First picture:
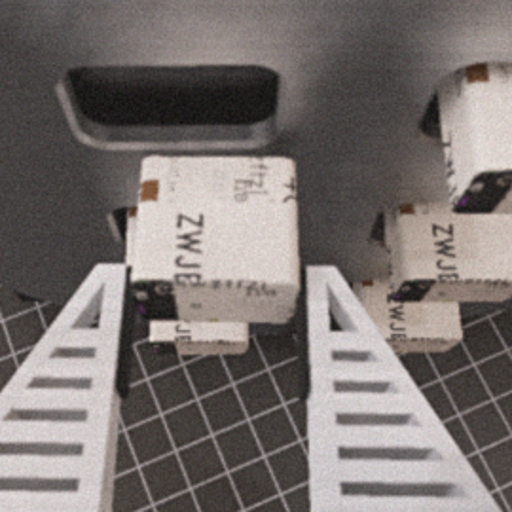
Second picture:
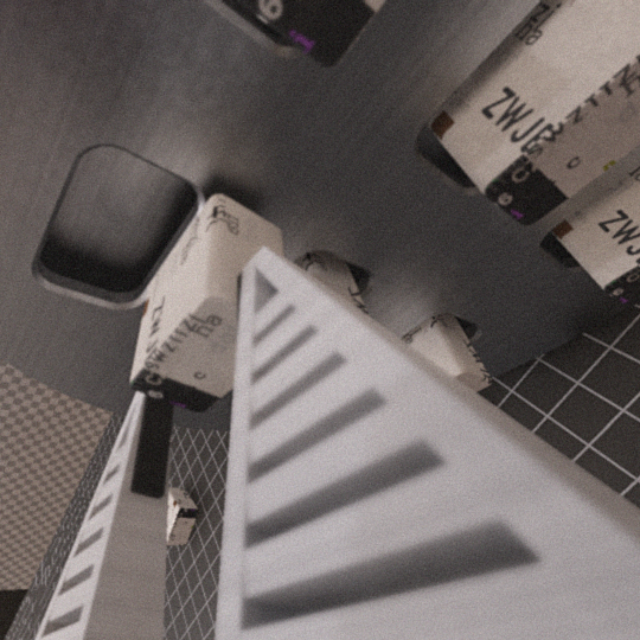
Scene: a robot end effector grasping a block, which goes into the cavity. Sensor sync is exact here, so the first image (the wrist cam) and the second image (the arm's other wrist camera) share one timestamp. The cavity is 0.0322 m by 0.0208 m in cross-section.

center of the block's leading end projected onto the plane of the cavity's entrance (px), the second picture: [209, 247]
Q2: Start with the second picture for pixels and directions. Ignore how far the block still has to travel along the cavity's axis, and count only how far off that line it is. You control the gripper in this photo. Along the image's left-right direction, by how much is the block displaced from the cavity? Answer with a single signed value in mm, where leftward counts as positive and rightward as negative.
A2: -17 mm
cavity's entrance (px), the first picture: [174, 111]
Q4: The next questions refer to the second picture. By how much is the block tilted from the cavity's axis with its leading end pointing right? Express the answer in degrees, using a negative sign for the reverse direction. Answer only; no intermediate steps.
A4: 9
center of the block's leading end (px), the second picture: [211, 261]
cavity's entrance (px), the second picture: [115, 241]
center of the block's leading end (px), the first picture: [219, 182]
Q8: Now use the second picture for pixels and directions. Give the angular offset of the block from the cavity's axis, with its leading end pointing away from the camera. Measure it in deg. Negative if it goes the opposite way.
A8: 4
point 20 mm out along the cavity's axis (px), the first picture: [172, 230]
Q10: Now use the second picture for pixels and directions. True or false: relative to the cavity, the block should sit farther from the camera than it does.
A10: False
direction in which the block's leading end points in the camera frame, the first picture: [0.01, -0.89, 0.46]
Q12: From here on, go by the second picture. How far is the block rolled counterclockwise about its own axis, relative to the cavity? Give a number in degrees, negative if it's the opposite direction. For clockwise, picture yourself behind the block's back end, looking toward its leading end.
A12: 0
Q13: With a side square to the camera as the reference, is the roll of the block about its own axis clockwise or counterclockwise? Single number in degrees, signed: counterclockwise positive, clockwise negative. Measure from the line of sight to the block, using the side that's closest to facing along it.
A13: -29
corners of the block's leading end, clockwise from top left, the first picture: [141, 155], [295, 156], [289, 206], [150, 205]
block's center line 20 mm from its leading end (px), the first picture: [216, 282]
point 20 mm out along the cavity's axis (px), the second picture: [112, 326]
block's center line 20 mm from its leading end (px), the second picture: [206, 343]
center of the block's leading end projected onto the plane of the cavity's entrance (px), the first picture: [219, 162]
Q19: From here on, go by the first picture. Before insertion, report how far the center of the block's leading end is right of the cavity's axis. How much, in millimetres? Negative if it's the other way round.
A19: 7
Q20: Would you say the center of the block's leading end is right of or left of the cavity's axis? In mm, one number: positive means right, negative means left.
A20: 7
